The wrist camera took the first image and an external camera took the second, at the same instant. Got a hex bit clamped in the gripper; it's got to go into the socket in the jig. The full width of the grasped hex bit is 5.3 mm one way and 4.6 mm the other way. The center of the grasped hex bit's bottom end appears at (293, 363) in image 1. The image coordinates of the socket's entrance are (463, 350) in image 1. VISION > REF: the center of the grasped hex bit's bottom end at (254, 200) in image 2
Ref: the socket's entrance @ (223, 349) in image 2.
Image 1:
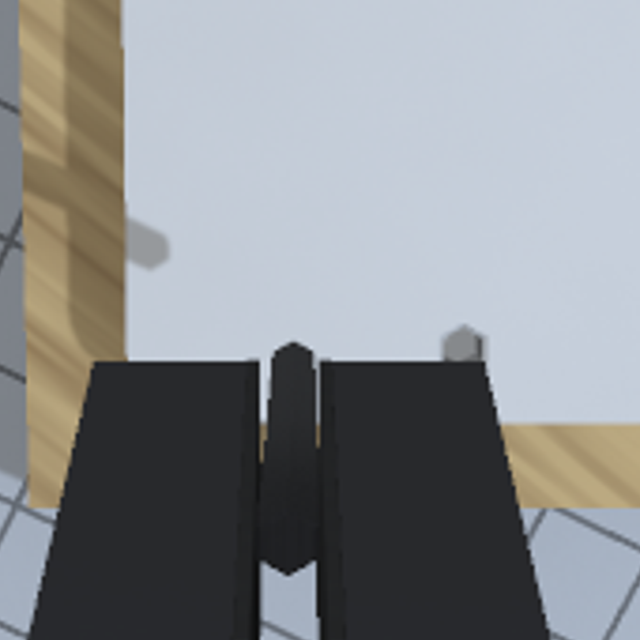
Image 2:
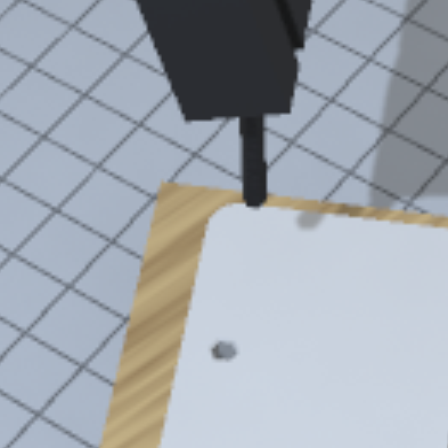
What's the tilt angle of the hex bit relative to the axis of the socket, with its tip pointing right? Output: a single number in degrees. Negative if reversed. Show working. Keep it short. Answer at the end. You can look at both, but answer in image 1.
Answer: Tip at (293, 363)
50 mm back along its center line: (289, 504)
If it were straight, that would be at (295, 483)
The difference has a component of 6.2 px left
At about 12.58 px/mm, that's 6.2 / 12.58 = 0.5 mm
Its back end leans asin(0.5 / 50) = 1° that way, so its tip points right
Answer: 1

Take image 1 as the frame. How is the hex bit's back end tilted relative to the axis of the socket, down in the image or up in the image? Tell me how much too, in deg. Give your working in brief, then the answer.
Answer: Tip at (293, 363)
50 mm back along its center line: (289, 504)
If it were straight, that would be at (295, 483)
The difference has a component of 20.8 px down in the image
At about 12.26 px/mm, that's 20.8 / 12.26 = 1.7 mm
Its back end leans asin(1.7 / 50) = 2° that way, so its tip points up in the image
Answer: Down, 2°

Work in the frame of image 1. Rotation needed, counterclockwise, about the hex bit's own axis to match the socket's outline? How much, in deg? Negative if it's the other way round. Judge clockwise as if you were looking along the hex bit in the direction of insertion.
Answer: 0

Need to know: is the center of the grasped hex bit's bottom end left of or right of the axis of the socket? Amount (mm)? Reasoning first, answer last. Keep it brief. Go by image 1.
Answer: Tip at (293, 363), socket at (463, 350)
Gap along the axis ≈ 25.8 mm
Pushed straight in, it lands at (293, 323)
Its miss has a component of 170.1 px left
Scale that way ≈ 8.03 px/mm
Offset = 170.1 / 8.03 = 21.2 mm
Answer: Left, 21.2 mm

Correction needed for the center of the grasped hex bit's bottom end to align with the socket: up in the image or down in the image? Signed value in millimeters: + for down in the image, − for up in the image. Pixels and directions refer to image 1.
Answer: 3.4

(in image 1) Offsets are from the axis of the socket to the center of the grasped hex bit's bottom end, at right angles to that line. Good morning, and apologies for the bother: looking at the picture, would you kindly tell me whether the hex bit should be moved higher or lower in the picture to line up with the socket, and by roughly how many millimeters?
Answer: Lower, by 3.4 mm
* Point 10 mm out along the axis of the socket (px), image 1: (471, 365)
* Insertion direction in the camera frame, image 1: [0.00, -0.12, 0.99]
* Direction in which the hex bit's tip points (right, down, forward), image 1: [0.01, -0.16, 0.99]
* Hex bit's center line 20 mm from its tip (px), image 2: (252, 137)
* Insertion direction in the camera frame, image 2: [0.06, 0.64, 0.76]
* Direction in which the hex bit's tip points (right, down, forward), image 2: [0.09, 0.65, 0.75]
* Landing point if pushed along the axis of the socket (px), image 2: (253, 276)
